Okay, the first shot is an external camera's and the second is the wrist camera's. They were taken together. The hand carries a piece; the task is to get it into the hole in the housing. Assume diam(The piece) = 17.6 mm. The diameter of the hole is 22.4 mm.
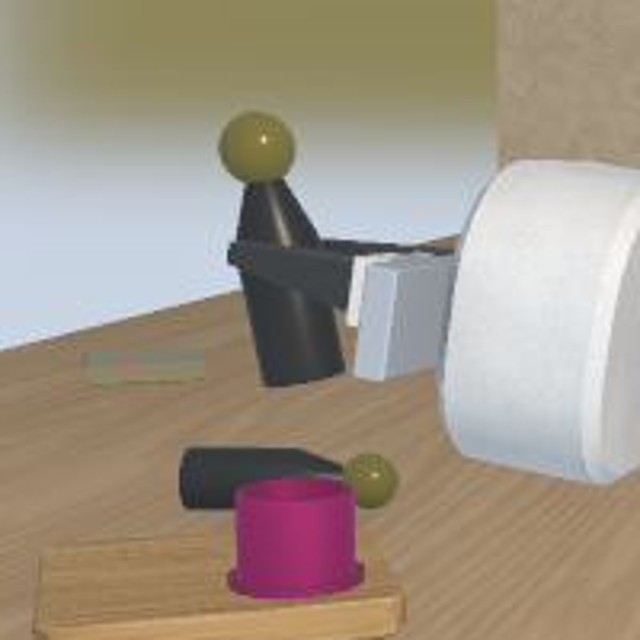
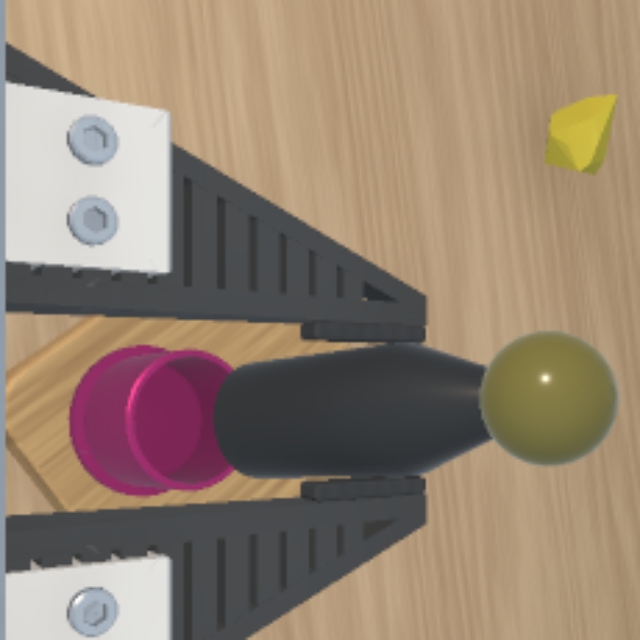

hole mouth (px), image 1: [294, 490]
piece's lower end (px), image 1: [304, 379]
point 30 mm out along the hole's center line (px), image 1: [291, 352]
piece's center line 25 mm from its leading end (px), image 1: [281, 263]
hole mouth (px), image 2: [193, 419]
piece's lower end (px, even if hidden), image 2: [255, 420]
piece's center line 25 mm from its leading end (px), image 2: [383, 410]
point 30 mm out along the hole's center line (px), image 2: [293, 418]
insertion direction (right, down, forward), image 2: [-0.65, 0.03, 0.76]
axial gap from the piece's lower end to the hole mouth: 24.3 mm
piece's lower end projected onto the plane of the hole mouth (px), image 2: [179, 421]
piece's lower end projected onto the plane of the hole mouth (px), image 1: [307, 490]
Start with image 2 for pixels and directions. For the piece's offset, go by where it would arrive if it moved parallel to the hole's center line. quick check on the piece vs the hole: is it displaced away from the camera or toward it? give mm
toward the camera, 2.9 mm
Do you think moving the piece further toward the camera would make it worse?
Yes
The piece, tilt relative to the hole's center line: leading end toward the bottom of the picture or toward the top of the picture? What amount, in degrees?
2° down
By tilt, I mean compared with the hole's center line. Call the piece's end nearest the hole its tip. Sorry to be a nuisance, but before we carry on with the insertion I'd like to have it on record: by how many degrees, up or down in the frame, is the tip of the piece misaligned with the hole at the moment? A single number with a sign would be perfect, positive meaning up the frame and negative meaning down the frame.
-2°
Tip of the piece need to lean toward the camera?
No
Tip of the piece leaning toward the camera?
Yes
